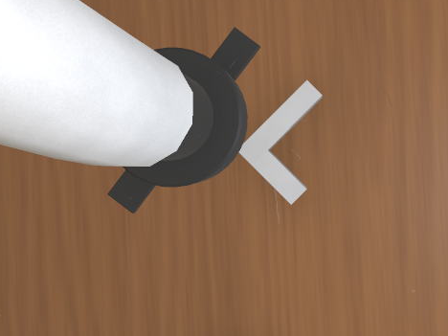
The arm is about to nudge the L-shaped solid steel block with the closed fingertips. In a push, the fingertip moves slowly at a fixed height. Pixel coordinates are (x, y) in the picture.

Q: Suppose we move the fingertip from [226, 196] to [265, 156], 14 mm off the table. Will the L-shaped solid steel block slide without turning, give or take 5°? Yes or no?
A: Yes
